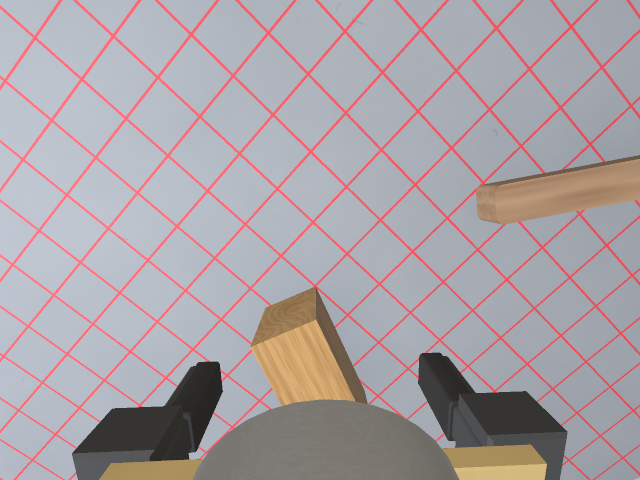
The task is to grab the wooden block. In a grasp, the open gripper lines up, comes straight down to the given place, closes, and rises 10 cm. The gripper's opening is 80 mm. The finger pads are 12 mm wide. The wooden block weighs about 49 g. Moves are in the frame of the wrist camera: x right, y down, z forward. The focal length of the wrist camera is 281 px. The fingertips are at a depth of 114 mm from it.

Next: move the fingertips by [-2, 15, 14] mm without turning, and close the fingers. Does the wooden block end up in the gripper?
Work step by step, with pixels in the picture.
Open fingertips: [227, 394] and [403, 386]
Their height above the table: 32 mm
Way in: clear.
The fingers overlap it by 6 mm from their tips.
Width at the pads: 36 mm
Once gripped, the pads press on it about 10° from head-on.
Weight: about 49 g
Center of mass: [317, 372], 1 mm horizontally from the middle of where it's gripped
The pads can hold that.
Answer: Yes.

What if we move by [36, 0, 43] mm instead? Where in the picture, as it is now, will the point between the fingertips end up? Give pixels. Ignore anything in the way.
[385, 336]

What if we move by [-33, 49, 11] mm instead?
[246, 470]

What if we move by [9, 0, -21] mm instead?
[346, 403]

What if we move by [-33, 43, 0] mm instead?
[238, 479]

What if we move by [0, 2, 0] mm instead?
[320, 377]

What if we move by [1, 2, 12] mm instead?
[323, 363]
